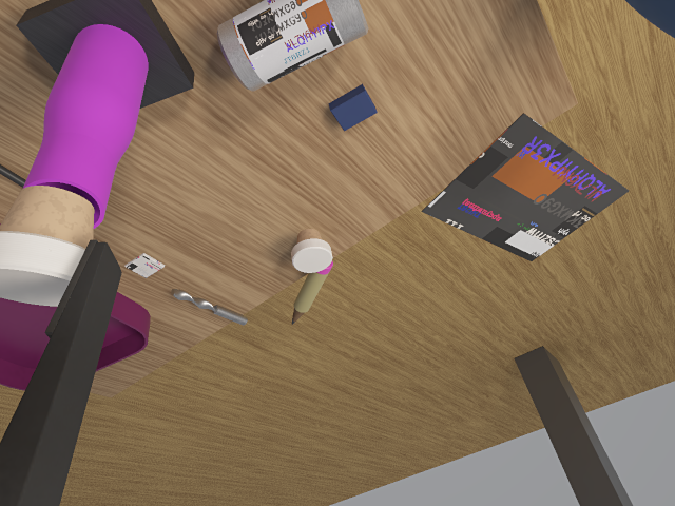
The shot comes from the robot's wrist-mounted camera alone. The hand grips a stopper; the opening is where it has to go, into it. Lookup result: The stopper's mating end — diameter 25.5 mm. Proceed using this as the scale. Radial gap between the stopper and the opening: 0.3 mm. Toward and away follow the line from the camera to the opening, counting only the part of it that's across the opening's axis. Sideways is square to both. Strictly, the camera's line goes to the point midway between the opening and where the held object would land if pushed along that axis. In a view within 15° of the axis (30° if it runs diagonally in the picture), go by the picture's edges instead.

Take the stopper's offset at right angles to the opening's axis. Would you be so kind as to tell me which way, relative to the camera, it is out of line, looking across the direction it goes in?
Toward the camera

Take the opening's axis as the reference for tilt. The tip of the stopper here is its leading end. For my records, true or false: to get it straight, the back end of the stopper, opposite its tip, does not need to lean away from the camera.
True
